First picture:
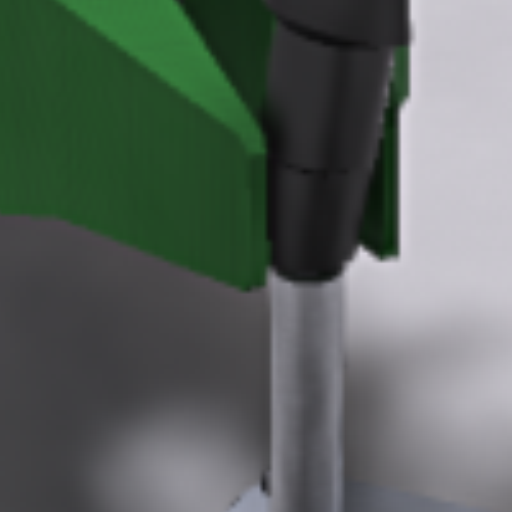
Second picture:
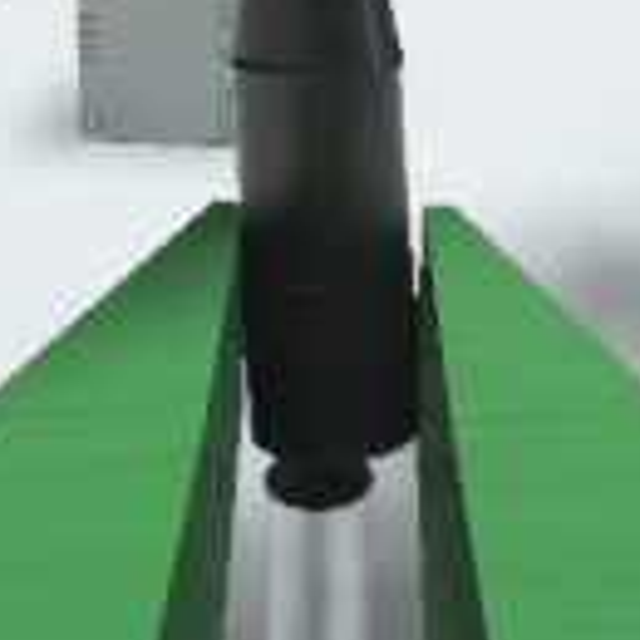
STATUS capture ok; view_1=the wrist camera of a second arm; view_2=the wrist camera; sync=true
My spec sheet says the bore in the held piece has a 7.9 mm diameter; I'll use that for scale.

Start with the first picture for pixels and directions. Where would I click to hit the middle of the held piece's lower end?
(300, 240)
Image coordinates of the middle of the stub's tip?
(309, 265)
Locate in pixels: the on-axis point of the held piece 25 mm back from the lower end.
(337, 20)
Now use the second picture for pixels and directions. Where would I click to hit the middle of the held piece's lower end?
(337, 430)
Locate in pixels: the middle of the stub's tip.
(318, 478)
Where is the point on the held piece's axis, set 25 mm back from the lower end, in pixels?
(314, 58)
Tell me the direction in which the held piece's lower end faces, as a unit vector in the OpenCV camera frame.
[0.05, 0.99, 0.12]
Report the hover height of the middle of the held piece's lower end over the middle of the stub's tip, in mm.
3.3 mm
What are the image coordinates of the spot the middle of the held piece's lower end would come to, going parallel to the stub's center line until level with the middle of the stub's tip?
(337, 473)
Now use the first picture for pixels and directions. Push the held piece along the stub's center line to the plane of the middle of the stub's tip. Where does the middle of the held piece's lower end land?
(300, 270)
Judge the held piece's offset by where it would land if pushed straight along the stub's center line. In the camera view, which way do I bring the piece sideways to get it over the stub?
To the right
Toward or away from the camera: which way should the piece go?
Away from the camera
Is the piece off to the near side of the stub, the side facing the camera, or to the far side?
near
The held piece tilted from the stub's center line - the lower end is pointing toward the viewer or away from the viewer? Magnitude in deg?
Away, 8 degrees
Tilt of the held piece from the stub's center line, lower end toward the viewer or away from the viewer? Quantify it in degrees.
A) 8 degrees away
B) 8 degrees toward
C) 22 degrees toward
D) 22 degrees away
A
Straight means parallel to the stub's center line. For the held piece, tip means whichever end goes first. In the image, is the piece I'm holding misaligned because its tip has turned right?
No
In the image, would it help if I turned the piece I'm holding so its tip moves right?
Yes
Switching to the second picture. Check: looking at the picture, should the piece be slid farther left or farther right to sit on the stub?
Farther left
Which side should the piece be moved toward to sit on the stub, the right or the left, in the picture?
left
